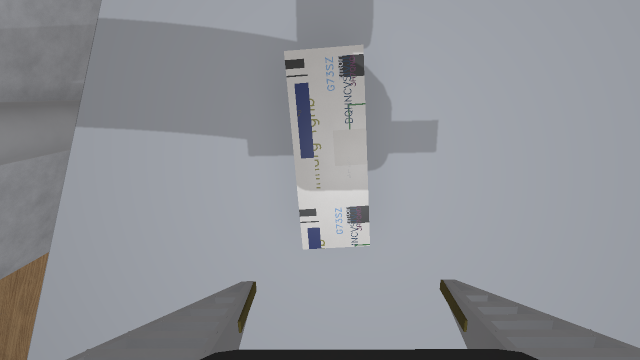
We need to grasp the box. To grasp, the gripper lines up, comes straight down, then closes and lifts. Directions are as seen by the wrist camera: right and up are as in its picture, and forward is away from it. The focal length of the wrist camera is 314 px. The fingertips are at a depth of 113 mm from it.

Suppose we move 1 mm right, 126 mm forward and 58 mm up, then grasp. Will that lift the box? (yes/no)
yes

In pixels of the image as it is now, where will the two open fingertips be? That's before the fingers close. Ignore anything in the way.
(291, 154) and (378, 152)

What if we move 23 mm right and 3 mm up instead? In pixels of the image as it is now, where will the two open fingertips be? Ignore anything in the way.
(320, 276) and (505, 274)

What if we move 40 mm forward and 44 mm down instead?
(272, 349) and (408, 348)
